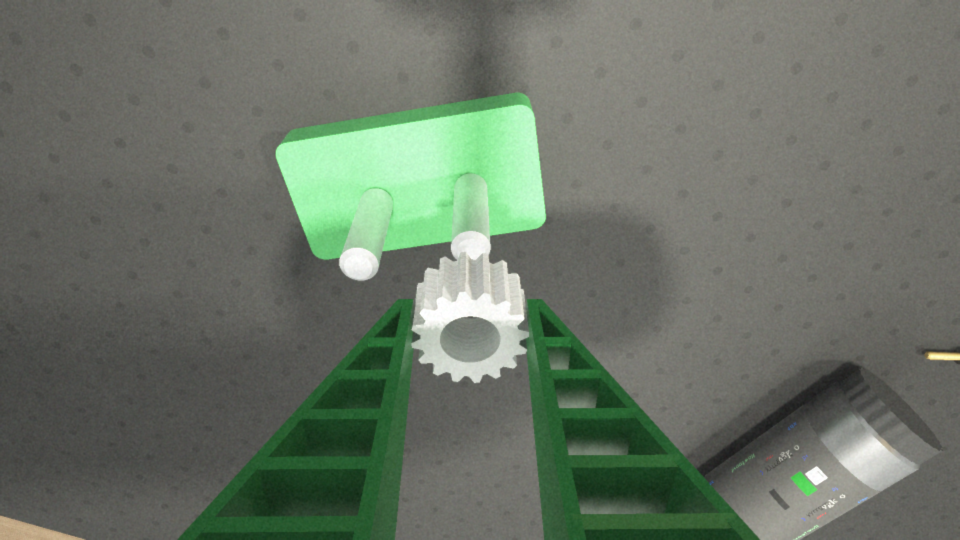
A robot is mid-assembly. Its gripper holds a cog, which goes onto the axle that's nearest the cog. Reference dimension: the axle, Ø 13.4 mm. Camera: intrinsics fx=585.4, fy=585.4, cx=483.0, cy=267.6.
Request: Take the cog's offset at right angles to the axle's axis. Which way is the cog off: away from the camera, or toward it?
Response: away
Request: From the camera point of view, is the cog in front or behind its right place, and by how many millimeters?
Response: Behind, 3.0 mm
